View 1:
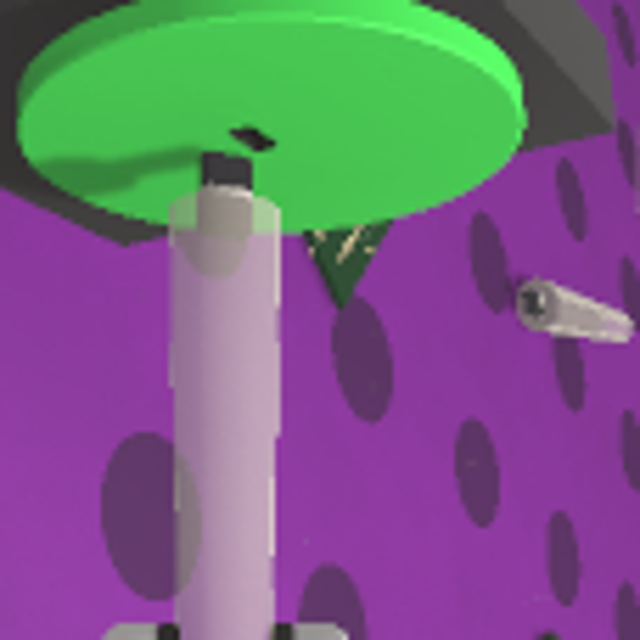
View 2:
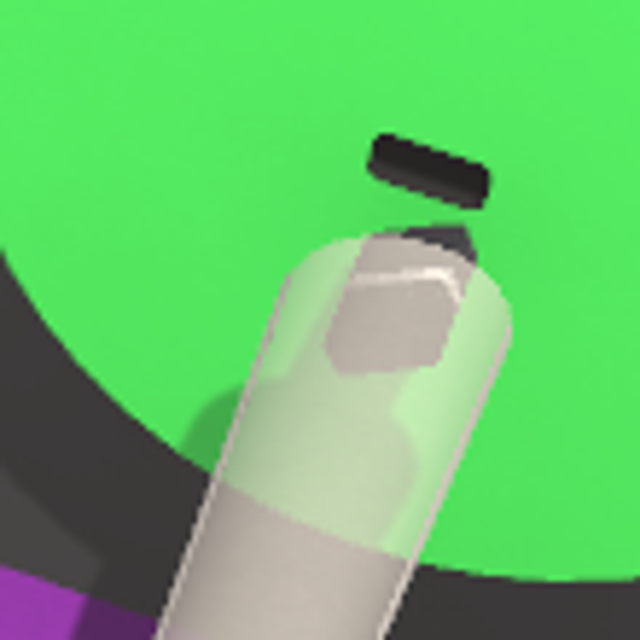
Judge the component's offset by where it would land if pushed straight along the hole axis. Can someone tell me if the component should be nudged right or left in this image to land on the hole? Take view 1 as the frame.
It should be nudged right.

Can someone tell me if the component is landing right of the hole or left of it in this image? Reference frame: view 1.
It's landing left of it.

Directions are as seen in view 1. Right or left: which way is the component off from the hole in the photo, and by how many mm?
Left, 3 mm

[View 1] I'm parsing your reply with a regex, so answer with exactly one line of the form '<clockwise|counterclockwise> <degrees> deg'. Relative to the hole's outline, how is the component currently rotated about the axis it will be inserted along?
counterclockwise 31 deg

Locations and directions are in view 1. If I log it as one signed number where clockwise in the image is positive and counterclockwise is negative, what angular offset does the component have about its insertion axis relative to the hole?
-31°

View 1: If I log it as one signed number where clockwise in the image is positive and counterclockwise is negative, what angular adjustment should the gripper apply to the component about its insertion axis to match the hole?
31°

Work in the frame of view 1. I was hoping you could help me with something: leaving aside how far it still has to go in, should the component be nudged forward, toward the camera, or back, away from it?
forward

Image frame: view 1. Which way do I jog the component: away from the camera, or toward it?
toward

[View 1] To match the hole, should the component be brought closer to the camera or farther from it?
Closer
